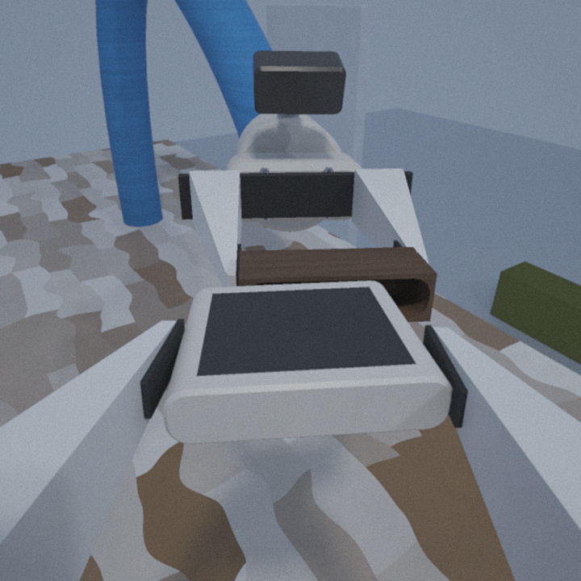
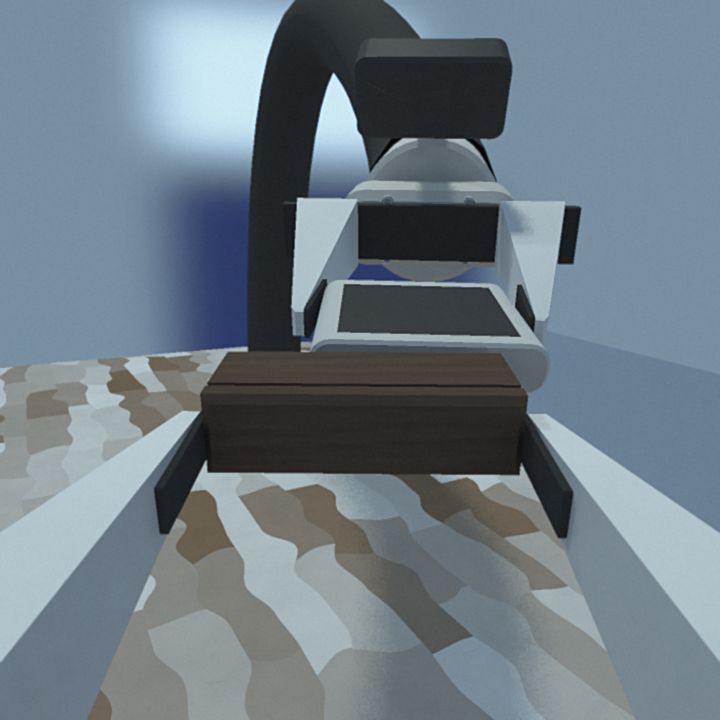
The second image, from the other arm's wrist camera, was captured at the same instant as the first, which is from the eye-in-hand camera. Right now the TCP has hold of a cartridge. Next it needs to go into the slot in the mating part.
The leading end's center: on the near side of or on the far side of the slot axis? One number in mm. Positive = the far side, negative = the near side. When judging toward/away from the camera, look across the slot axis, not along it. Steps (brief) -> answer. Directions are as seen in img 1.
Img 1: leading end at [290, 303], slot at [338, 301]
Img 2: leading end at [429, 368], slot at [363, 387]
Let g be the gap along the axis, d the offset away from img 1's camera, and s the offset to the right in img 1
s ≈ -13.2 mm
In img 1 it looks -4.1 mm out along the axis: 0.48 g + 0.87 d + 0.09 s = -4.1
In img 2 it looks 4.3 mm out along the axis: 0.38 g - 0.89 d + 0.25 s = 4.3
Solving: g = 5.3 mm, d = -6.3 mm
=> -6.3

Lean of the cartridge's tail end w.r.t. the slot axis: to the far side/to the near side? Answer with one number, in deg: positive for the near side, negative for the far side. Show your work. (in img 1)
If it were straight, the cartridge would be seen about 27° from end-on
It's seen about 24° from end-on
Its tail end leans 27 - 24 = 3° to the near side, so its leading end points to the far side
=> 3

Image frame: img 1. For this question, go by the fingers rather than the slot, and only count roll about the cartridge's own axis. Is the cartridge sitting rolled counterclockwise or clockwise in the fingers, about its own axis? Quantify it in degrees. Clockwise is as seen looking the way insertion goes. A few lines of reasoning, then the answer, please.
Across its leading end, its midline runs from [196, 307] to [382, 299]
Square in the fingers, that would run from [196, 305] to [382, 301]
So it's rolled about 2° counterclockwise
=> counterclockwise, 2°

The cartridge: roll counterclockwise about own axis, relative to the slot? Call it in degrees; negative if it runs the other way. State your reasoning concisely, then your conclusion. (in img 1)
Across its leading end, its midline runs from [196, 307] to [382, 299]
Matched to the slot, that would run from [196, 306] to [382, 300]
So it's rolled about 1° counterclockwise
=> 1

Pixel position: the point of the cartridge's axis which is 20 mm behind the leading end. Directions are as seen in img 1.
[296, 336]

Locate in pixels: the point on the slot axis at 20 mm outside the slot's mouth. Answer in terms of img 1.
[351, 336]

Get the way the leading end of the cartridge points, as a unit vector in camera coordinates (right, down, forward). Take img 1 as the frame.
[-0.08, -0.38, 0.92]

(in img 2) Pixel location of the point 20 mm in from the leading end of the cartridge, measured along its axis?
[422, 336]

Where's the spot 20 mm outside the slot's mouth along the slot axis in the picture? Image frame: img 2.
[364, 355]

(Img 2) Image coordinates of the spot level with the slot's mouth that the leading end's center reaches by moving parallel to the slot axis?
[431, 376]

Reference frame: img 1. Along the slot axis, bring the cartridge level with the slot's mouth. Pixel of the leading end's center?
[289, 294]

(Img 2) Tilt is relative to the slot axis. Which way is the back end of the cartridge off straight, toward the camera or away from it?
Toward the camera, by 3°.

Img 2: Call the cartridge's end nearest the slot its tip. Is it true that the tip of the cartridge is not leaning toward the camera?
Yes
